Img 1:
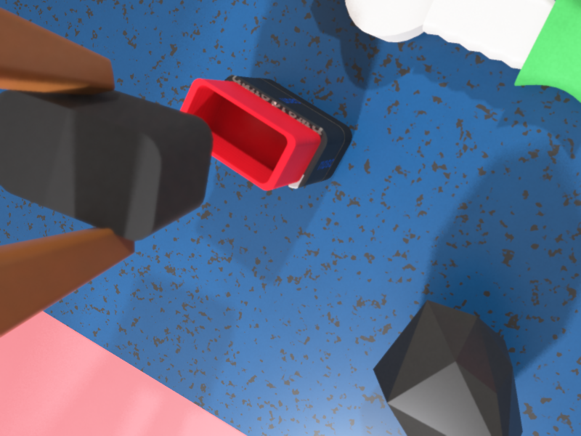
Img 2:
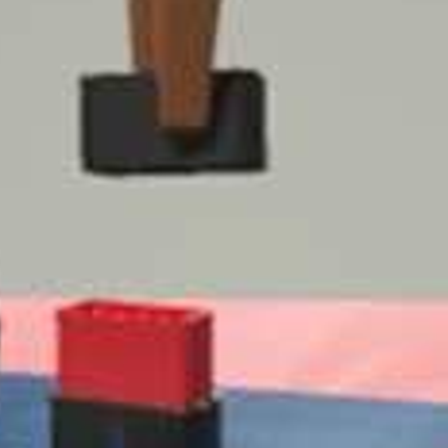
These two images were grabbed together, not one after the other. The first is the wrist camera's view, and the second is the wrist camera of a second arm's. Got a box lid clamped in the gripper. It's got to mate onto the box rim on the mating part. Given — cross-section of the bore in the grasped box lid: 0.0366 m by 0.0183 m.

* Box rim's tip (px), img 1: (232, 134)
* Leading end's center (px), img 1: (133, 145)
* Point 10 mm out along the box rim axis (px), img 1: (215, 135)
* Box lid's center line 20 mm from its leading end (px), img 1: (76, 163)
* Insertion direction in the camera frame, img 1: [0.38, -0.16, 0.91]
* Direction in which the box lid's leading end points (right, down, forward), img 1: [0.37, -0.30, 0.88]
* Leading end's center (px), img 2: (175, 172)
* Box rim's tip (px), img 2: (134, 309)
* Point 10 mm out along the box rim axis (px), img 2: (134, 267)
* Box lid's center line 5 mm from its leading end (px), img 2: (175, 150)
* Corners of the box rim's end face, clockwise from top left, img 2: (50, 309), (88, 298), (218, 309), (186, 321)
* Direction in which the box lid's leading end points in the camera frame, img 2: [0.01, 1.00, 0.06]
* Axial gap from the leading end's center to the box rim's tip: 32 mm
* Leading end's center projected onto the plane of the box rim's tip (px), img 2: (176, 307)
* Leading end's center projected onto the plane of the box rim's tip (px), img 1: (201, 139)

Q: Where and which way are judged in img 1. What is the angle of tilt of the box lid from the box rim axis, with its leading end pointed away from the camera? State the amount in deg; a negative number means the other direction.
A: 0

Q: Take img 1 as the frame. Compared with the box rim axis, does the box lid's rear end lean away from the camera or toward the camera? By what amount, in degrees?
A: 0°

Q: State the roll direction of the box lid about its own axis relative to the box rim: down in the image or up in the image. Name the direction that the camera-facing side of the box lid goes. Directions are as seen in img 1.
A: Up

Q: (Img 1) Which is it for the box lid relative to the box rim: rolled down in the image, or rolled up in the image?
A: Up

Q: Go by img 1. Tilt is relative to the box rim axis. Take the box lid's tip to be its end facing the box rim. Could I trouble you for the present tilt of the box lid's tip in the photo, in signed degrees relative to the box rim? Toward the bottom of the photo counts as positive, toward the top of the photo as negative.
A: -8°

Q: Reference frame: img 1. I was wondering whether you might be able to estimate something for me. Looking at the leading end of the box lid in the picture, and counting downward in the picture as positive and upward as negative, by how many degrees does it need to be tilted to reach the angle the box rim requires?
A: +8°

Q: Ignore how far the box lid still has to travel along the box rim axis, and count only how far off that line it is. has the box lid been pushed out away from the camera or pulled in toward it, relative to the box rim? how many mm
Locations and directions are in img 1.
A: pushed out away from the camera, 10 mm

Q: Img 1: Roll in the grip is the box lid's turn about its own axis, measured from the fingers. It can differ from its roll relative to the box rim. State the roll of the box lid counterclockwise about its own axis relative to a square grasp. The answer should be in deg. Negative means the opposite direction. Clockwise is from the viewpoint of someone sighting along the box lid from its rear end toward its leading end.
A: -23
